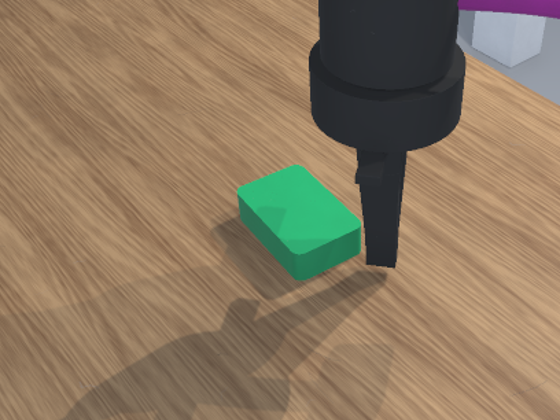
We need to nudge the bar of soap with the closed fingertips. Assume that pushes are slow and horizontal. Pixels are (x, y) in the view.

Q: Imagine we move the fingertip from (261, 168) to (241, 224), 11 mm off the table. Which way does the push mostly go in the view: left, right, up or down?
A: down

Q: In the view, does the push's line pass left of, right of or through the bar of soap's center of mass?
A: Left of it

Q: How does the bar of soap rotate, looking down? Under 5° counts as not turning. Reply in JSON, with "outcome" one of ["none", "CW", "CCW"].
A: {"outcome": "CCW"}
